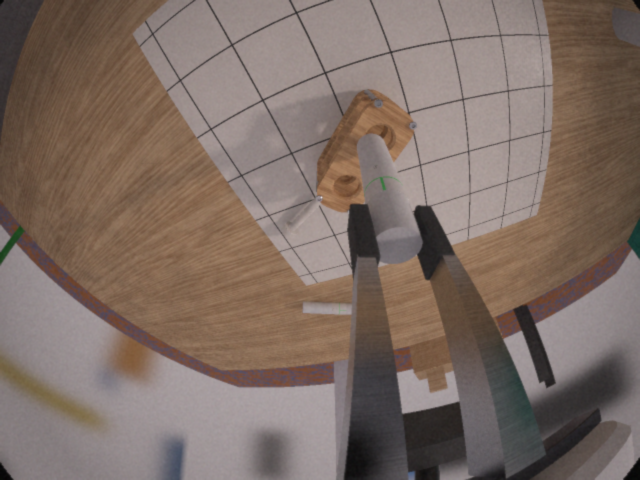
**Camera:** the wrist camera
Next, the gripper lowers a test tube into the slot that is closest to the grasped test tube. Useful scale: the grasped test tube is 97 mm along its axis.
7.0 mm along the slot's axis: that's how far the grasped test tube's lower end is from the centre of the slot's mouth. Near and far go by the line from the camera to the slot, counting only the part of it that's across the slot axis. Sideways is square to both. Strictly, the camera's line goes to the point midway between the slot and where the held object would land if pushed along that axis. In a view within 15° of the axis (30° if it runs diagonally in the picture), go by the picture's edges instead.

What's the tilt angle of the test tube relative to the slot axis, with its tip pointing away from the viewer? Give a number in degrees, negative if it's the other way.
2
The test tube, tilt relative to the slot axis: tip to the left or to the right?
Right
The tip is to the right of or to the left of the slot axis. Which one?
Left
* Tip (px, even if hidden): (371,146)
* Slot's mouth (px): (379,139)
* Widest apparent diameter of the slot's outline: 28 px
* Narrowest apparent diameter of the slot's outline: 26 px
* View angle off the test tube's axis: 23°
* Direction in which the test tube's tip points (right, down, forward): [0.07, -0.68, 0.73]
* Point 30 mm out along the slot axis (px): (389,156)
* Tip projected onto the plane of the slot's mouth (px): (369,142)
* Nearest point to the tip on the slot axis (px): (381,142)
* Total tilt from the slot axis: 4°
